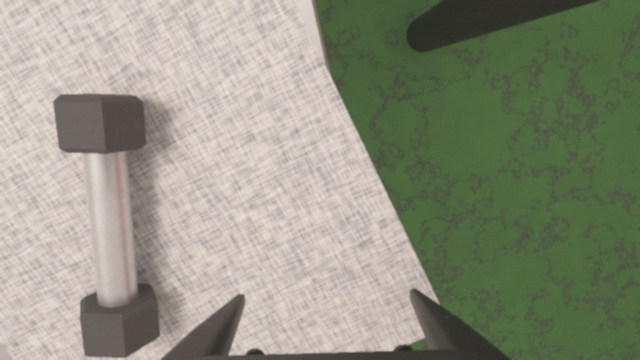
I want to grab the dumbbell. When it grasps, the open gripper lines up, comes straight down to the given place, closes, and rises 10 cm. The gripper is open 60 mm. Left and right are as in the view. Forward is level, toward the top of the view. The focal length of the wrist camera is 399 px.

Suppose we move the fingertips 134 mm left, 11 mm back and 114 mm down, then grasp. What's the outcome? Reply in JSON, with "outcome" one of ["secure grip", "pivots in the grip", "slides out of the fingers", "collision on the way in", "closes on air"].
{"outcome": "secure grip"}

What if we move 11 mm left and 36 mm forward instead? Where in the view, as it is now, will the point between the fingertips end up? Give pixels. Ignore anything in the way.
[294, 203]

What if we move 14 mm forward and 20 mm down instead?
[326, 239]

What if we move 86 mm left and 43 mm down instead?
[141, 249]

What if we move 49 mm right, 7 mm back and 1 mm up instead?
[459, 314]

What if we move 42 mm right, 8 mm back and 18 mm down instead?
[428, 292]

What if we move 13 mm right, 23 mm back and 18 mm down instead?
[357, 325]

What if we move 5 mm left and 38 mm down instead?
[313, 253]
